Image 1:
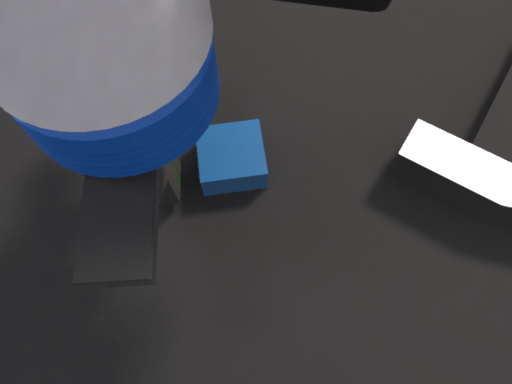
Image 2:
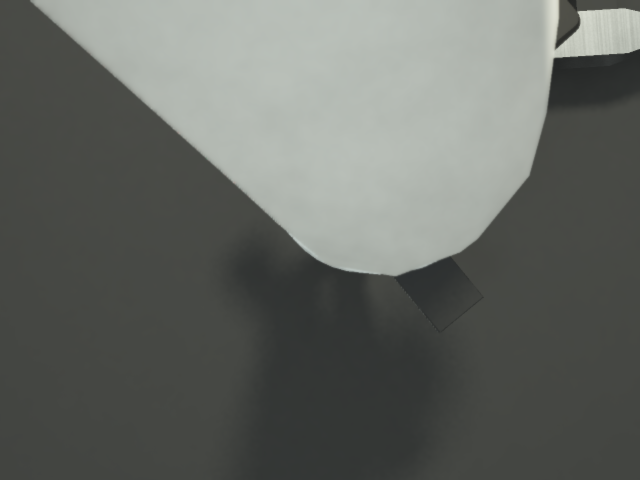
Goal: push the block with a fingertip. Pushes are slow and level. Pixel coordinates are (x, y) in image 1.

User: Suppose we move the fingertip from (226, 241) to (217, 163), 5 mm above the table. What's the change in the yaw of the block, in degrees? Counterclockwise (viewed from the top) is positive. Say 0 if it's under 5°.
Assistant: -22
